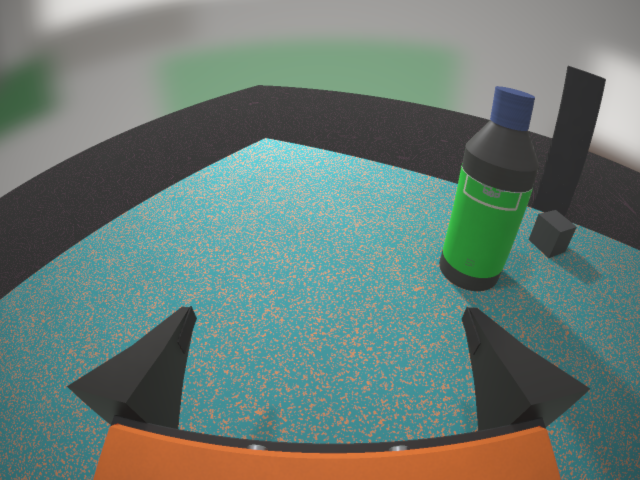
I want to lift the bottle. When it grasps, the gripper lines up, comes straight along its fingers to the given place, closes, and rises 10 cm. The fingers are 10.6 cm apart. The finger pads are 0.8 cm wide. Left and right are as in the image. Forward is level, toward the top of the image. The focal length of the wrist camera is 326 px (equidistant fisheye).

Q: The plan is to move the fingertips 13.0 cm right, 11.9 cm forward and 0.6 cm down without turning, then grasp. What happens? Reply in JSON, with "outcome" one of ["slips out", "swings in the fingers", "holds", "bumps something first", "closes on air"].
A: {"outcome": "holds"}

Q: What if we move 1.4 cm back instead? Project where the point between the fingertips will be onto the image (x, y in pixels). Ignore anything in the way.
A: (329, 348)

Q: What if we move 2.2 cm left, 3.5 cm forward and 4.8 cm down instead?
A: (287, 323)

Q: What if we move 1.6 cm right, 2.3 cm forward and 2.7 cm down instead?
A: (361, 314)

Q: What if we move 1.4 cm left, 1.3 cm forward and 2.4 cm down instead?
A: (296, 329)

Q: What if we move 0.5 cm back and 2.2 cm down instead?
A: (329, 359)

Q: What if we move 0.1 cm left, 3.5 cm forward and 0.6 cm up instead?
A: (324, 245)

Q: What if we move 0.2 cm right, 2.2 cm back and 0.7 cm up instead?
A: (338, 355)

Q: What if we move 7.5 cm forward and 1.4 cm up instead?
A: (325, 186)
